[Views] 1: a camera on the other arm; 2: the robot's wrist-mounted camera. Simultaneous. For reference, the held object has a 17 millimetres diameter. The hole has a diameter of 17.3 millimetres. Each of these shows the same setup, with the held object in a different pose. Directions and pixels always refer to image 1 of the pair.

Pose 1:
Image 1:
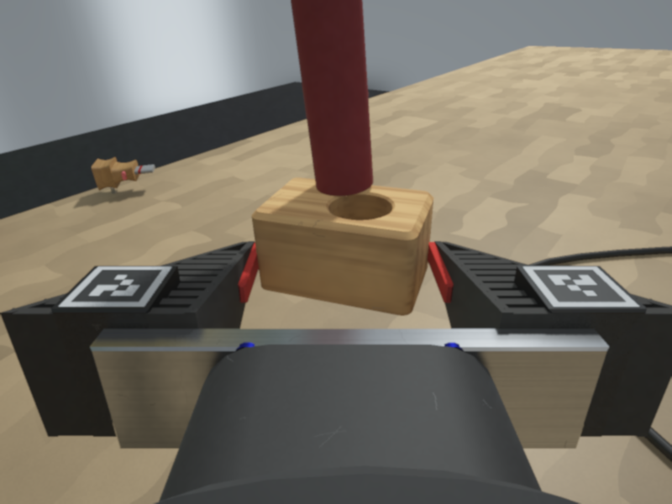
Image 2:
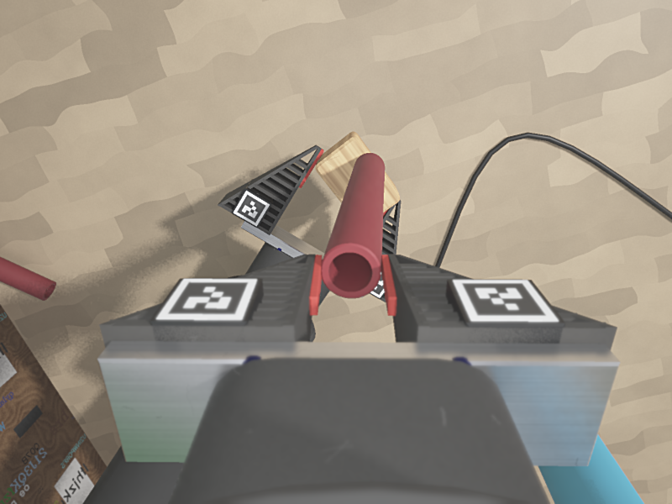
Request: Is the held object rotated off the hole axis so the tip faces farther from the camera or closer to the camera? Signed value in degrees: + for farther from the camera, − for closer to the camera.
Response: 3
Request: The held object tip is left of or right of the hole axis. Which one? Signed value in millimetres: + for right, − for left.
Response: -4
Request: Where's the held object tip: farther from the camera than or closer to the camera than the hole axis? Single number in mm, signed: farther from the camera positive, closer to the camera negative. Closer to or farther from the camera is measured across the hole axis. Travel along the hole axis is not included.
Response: 14
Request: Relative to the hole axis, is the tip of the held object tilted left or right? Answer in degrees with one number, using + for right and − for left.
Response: 4
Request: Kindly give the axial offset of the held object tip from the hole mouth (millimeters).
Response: 1 mm

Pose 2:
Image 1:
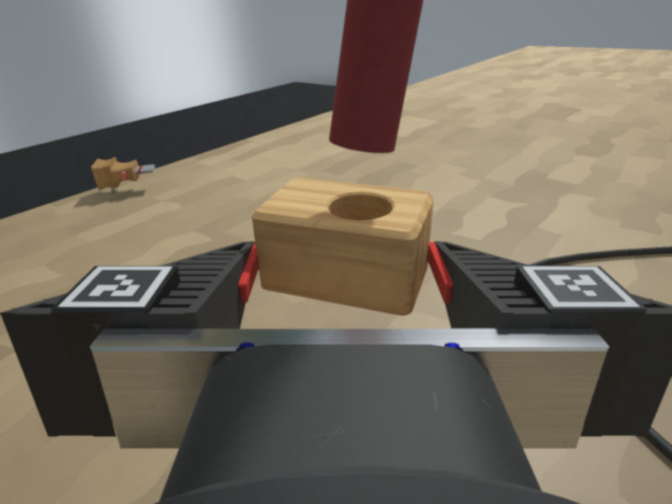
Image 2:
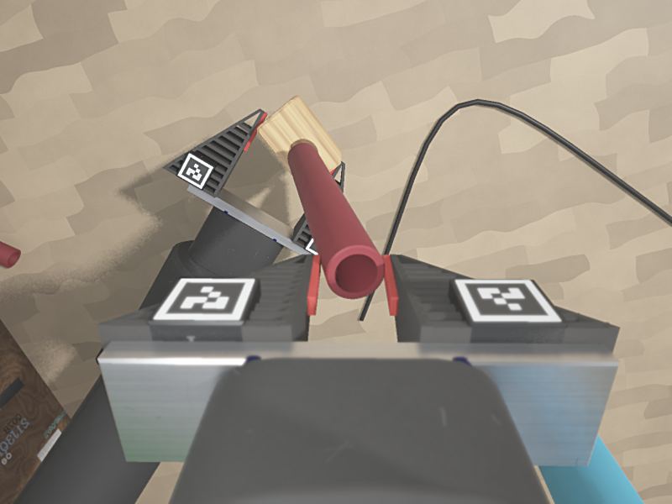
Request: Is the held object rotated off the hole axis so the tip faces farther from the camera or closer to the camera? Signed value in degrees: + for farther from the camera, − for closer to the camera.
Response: -6
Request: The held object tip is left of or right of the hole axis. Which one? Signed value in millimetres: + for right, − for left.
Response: 0
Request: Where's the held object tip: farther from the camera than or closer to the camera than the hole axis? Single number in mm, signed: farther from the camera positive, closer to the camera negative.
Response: 2
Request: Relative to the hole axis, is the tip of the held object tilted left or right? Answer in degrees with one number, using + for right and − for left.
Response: -9
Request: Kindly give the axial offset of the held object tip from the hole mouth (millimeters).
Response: 16 mm

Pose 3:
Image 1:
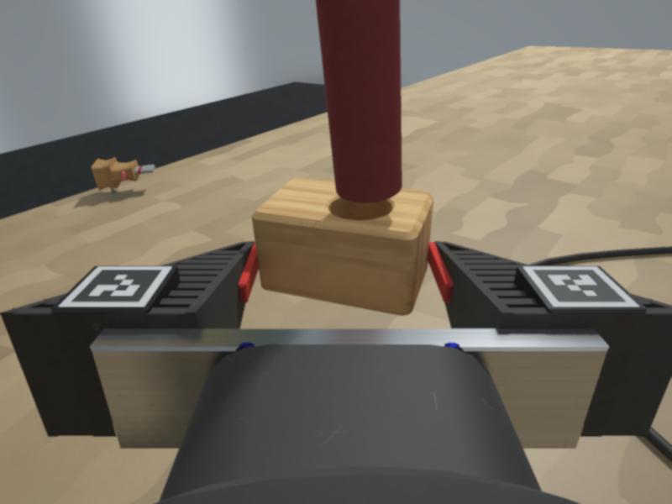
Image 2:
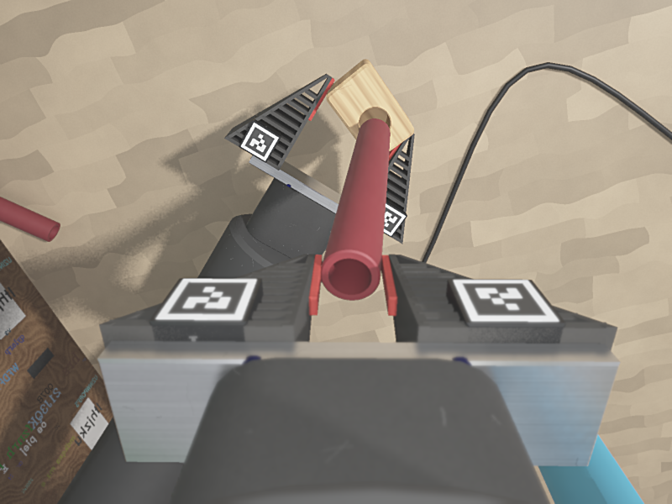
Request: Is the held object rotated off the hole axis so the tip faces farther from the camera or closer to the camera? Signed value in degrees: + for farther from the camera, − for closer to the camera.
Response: 5
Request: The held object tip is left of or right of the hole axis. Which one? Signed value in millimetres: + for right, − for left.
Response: 2
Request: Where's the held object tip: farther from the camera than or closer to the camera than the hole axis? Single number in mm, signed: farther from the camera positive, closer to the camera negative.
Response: -3
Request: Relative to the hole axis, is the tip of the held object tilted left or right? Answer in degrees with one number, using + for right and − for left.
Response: 3
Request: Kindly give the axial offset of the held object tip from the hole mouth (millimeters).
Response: 7 mm
